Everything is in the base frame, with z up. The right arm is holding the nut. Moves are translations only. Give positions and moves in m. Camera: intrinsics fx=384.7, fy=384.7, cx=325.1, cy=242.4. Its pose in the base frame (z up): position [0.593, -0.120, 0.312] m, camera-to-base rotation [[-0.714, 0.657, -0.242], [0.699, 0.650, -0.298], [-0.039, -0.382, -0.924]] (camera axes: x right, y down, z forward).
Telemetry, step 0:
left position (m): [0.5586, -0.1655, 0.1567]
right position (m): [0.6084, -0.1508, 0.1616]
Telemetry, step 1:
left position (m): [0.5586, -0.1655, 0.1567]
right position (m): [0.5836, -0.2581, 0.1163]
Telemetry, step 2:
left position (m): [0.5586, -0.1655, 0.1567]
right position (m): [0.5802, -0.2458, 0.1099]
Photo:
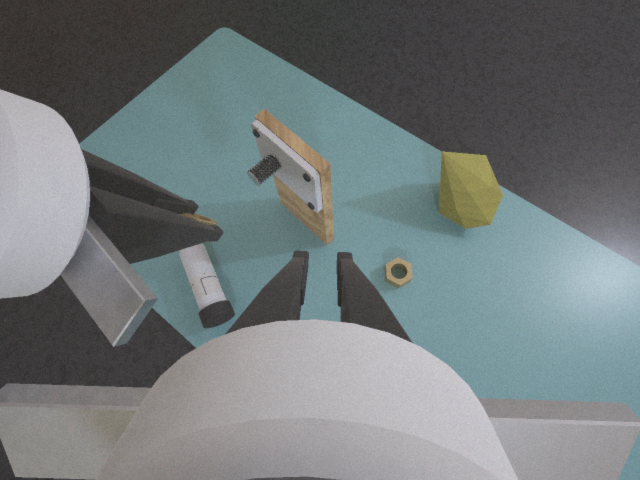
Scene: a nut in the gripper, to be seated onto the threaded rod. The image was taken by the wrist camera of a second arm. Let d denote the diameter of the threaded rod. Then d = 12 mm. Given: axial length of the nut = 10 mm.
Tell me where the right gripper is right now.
[0.5802, -0.2458, 0.1099]

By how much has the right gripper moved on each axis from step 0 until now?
[-0.0282, -0.0950, -0.0517]

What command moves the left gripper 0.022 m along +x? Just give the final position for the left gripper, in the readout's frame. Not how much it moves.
[0.5806, -0.1655, 0.1567]
